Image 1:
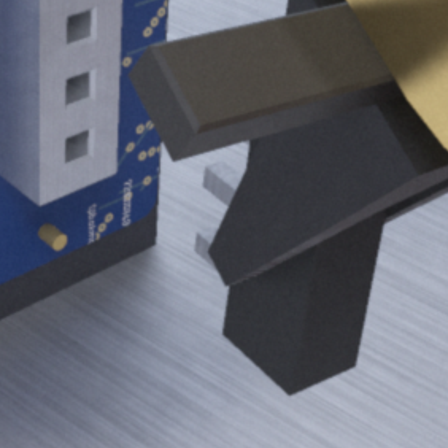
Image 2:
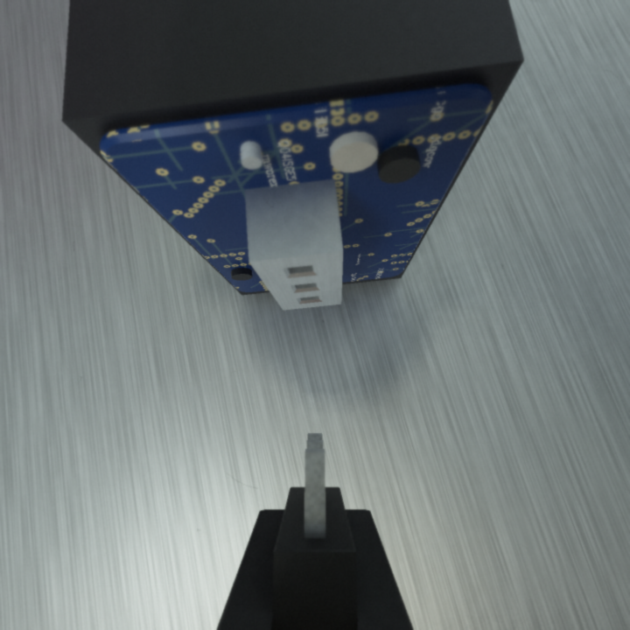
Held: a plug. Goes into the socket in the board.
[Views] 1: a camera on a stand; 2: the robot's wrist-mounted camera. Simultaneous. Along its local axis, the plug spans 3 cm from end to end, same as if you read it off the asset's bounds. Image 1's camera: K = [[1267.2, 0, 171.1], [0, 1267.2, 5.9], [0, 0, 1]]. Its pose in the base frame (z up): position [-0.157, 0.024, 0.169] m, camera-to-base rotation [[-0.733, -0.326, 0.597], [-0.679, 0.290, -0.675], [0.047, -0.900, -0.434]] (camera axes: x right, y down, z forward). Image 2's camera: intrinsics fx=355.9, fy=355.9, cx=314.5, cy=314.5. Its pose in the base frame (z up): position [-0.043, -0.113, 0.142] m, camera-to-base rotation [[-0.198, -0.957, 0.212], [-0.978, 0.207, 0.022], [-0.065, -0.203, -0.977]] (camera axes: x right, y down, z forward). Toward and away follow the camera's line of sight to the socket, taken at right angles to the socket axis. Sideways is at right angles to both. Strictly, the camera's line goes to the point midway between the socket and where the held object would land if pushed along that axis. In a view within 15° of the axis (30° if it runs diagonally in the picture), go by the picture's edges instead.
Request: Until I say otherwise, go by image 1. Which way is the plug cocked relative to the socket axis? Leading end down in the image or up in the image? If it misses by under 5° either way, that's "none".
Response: none
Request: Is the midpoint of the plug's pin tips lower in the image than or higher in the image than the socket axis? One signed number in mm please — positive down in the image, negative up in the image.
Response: -0.4
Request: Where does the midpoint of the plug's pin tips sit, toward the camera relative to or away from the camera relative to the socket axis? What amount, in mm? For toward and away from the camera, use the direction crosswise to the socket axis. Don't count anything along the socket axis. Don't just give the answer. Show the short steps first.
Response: Image 1: leading end at (212, 173), socket at (80, 89)
Image 2: leading end at (315, 441), socket at (305, 287)
Let g be the gap along the axis, d the offset away from image 1's camera, and s the offset downward in image 1
s ≈ -0.4 mm
In image 1 it looks 24.3 mm out along the axis: 0.73 g + 0.69 d = 24.3
In image 2 it looks -1.0 mm across the axis (right is positive): 0.78 d - 0.63 s = -1.0
Solving: g = 34.8 mm, d = -1.6 mm
Answer: Toward, 1.6 mm
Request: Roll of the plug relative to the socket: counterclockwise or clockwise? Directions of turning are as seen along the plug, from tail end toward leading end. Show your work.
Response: Across its leading end, its midline runs from (203, 247) to (223, 95)
Matched to the socket, that would run from (207, 246) to (218, 96)
So it's rolled about 4° clockwise
Answer: Clockwise
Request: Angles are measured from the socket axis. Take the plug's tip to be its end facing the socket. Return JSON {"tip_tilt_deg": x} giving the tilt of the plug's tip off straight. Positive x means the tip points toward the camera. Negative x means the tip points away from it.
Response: {"tip_tilt_deg": -4}
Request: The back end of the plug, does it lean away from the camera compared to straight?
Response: No
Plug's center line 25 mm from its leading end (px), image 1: (320, 257)
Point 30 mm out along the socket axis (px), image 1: (195, 165)
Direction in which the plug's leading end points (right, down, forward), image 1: [-0.58, -0.38, 0.72]
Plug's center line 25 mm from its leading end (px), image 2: (315, 570)
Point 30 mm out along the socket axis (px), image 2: (317, 416)
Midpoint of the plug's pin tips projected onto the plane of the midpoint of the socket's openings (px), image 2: (301, 286)
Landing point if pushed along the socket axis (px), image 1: (76, 84)
